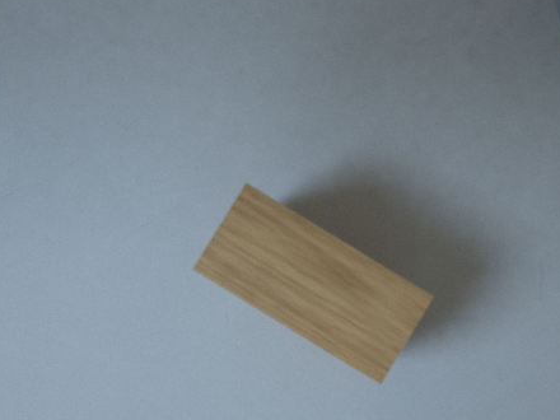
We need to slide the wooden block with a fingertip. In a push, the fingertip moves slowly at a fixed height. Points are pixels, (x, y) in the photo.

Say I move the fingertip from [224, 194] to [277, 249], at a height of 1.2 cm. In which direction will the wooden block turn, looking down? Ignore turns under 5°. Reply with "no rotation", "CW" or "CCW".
no rotation
